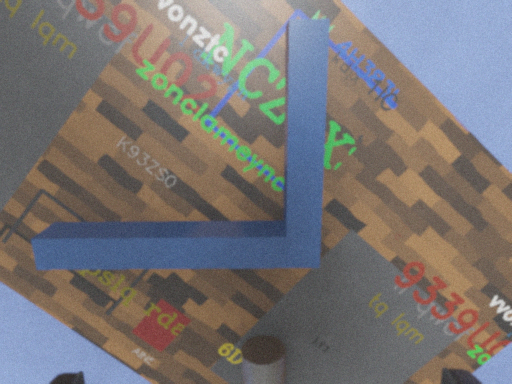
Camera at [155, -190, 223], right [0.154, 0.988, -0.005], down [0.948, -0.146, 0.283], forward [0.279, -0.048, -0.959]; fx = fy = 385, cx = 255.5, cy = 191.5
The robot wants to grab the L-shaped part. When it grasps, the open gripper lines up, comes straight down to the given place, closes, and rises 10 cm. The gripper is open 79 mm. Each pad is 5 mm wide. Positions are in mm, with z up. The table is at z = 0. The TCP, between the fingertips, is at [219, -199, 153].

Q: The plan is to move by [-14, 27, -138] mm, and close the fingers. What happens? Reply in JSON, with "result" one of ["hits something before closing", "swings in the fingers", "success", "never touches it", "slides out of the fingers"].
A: {"result": "success"}

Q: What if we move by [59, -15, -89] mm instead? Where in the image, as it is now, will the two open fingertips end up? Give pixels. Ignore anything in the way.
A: [166, 345] and [328, 344]

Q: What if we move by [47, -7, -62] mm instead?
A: [164, 361] and [356, 359]

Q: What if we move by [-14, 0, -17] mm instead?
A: [98, 284] and [409, 281]

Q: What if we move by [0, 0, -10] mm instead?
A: [101, 350] and [423, 347]

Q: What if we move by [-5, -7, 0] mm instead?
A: [49, 365] and [408, 362]
